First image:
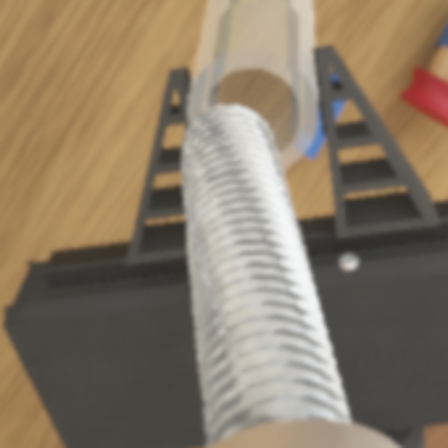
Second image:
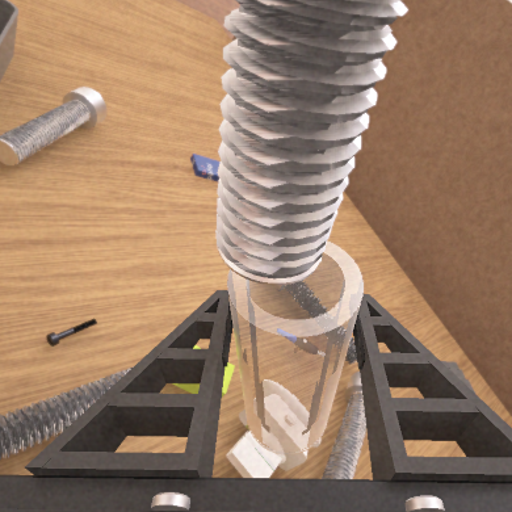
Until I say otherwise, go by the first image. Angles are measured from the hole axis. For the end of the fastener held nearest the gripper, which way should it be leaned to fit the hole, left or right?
left

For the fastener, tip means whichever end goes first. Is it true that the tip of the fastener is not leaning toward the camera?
Yes

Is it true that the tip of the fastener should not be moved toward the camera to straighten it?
No

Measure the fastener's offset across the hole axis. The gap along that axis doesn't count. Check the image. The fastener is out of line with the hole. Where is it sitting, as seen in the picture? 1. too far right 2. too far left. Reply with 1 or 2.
2

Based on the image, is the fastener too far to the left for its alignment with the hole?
Yes

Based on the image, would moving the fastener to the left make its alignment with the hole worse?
Yes

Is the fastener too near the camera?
No

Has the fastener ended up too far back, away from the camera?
Yes
